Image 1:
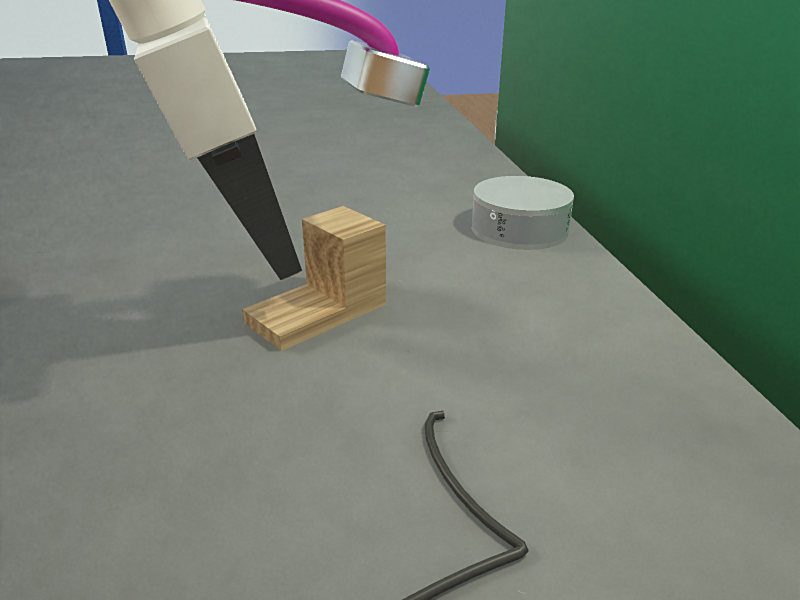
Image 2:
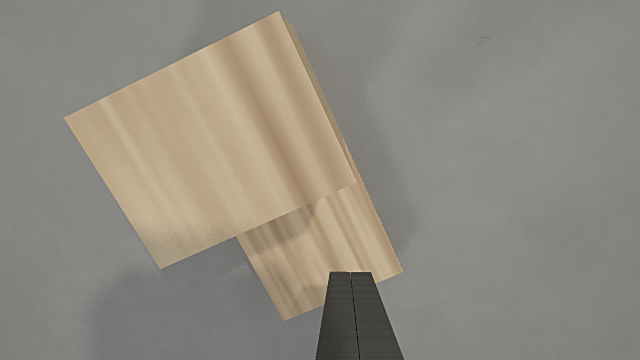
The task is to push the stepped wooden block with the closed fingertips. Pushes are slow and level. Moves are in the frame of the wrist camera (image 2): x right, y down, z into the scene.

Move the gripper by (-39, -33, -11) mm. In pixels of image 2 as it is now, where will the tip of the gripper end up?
(190, 158)

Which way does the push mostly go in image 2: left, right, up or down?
left

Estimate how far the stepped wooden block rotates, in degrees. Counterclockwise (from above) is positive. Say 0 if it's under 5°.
-22

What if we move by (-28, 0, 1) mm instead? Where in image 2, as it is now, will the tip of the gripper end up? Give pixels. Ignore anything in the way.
(243, 285)

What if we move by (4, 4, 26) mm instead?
(356, 279)
